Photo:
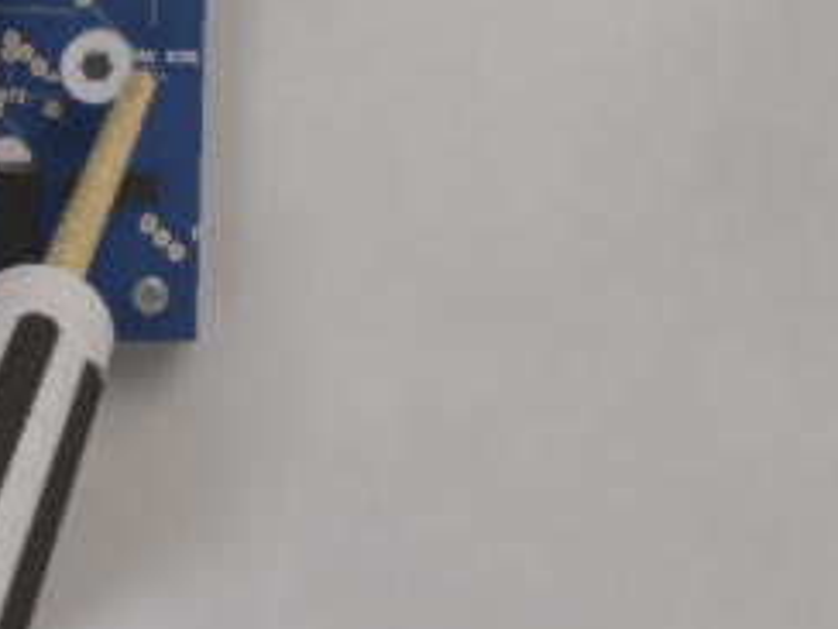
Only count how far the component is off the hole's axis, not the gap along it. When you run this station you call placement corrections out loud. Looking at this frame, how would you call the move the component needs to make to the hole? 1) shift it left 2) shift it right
1
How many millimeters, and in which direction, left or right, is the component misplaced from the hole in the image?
5 mm, right
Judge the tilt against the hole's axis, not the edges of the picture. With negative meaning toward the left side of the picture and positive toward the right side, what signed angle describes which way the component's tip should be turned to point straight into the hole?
-7°
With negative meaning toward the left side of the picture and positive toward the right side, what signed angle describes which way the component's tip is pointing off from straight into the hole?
+7°
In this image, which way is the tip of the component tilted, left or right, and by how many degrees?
Right, 7 degrees
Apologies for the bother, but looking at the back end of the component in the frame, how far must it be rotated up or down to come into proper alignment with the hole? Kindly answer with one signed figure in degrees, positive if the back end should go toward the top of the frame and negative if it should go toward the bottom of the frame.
+15°
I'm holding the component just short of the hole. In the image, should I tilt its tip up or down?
Down
